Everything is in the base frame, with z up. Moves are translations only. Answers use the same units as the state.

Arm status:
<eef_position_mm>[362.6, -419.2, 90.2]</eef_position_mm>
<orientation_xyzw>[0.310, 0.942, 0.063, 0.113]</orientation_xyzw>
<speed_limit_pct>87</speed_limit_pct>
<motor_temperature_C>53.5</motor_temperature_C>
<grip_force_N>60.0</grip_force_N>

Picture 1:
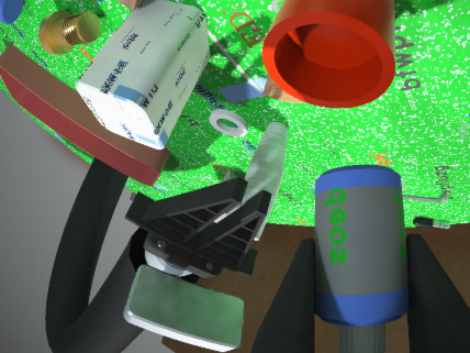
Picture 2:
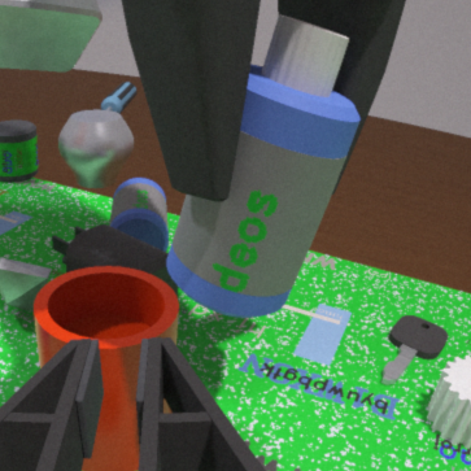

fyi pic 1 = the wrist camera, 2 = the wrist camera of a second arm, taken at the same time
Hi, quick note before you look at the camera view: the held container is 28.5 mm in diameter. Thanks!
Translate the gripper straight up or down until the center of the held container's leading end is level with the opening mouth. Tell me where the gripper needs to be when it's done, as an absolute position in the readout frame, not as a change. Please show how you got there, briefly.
Now at [362.6, -419.2, 90.2]
Move by [0.0, 0.0, -18.1]
x: 362.6 + 0.0 = 362.6
y: -419.2 + 0.0 = -419.2
z: 90.2 - 18.1 = 72.1
Final answer: [362.6, -419.2, 72.1]
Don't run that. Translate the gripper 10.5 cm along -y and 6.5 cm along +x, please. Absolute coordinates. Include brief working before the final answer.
Now at [362.6, -419.2, 90.2]
Move by [65.0, -105.0, 0.0]
x: 362.6 + 65.0 = 427.6
y: -419.2 - 105.0 = -524.2
z: 90.2 + 0.0 = 90.2
Final answer: [427.6, -524.2, 90.2]
